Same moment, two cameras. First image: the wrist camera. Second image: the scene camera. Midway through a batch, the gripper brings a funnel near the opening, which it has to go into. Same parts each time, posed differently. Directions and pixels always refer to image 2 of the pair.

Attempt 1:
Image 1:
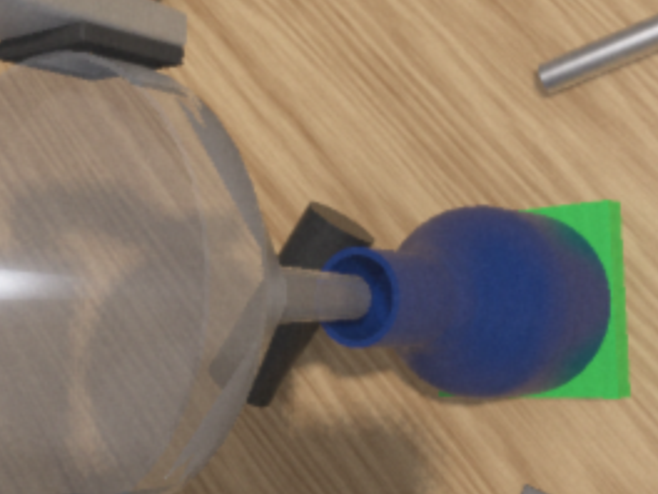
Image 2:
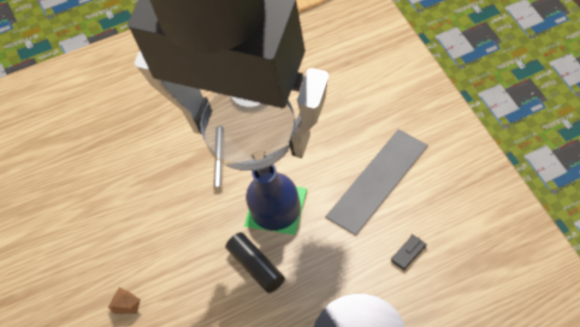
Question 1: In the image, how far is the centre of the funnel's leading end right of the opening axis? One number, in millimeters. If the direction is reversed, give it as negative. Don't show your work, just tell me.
0.0

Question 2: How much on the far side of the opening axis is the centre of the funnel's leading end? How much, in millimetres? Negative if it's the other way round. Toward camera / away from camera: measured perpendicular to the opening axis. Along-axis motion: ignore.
0.0

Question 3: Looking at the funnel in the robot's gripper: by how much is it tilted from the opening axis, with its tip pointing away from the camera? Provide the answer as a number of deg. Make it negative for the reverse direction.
0
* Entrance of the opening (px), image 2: [264, 171]

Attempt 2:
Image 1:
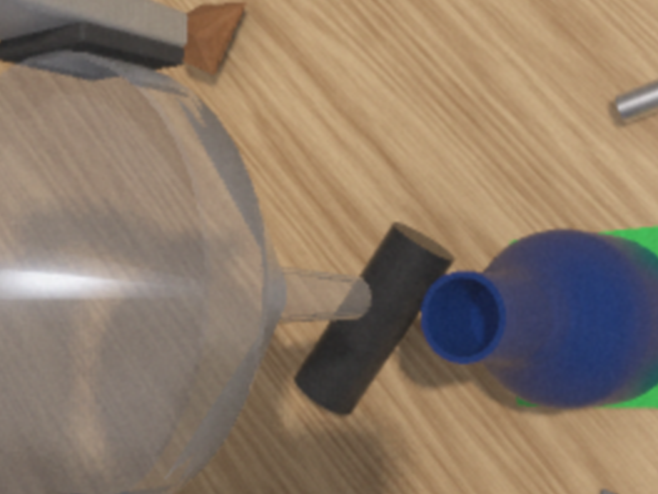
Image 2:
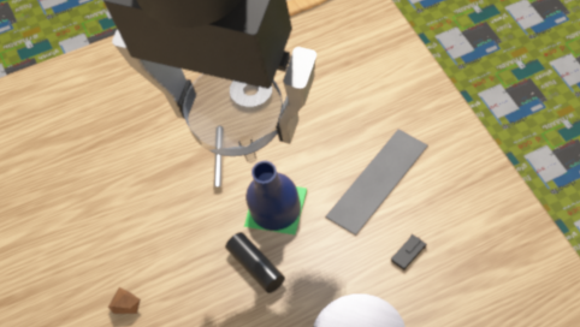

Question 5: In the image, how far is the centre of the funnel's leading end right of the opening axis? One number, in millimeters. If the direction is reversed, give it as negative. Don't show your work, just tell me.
-5.4

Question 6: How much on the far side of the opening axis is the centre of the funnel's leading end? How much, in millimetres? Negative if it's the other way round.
-2.6

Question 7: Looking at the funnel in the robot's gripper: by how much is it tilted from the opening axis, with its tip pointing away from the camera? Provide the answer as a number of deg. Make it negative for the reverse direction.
0
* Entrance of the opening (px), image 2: [264, 171]
